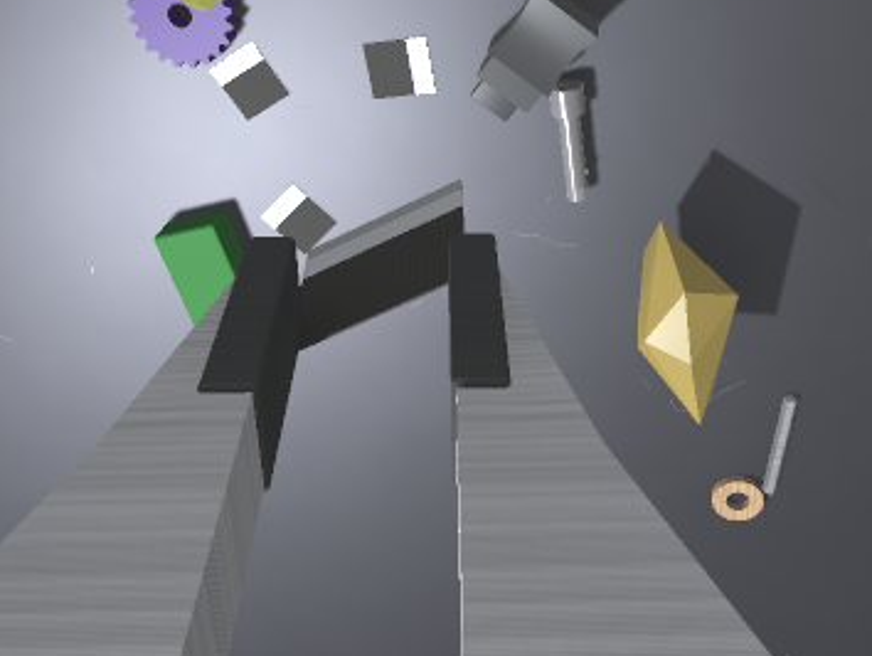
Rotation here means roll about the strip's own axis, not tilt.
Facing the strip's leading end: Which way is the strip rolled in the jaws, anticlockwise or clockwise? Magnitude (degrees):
clockwise, 26°
